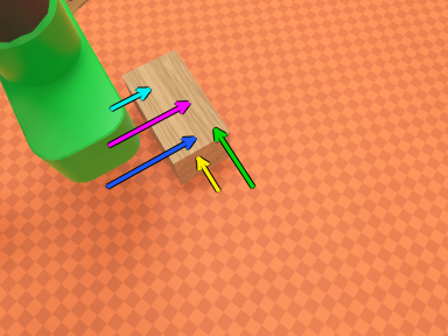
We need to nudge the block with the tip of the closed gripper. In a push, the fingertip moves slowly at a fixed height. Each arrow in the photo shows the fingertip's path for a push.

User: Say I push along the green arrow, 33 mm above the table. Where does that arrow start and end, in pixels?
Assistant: From (252, 186) to (215, 129)

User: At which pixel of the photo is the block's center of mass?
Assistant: (178, 118)

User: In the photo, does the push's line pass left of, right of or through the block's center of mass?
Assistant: Right of it

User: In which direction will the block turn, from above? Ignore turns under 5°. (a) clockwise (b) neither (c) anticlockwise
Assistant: c
